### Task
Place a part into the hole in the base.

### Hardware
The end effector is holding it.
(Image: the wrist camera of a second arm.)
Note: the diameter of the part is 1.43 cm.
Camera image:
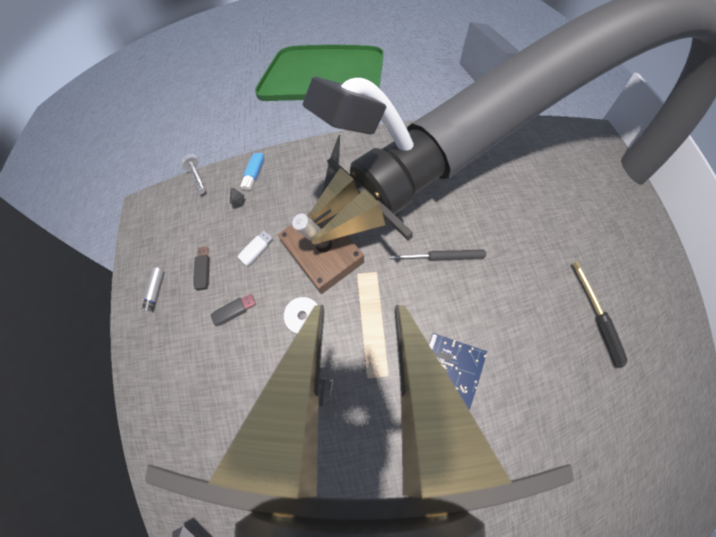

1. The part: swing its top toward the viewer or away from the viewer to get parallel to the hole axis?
away

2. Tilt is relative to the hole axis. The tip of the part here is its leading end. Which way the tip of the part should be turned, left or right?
It should be turned to the left.

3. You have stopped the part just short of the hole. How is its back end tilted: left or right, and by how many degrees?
Left, 15.8°
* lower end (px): (322, 240)
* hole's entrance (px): (323, 245)
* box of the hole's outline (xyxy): [315, 237, 332, 252]
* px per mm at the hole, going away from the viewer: 0.9
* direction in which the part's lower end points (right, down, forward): [0.26, 0.22, 0.94]
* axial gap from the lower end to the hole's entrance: 8.9 mm
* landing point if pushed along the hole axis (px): (323, 244)
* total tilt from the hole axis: 16.1°
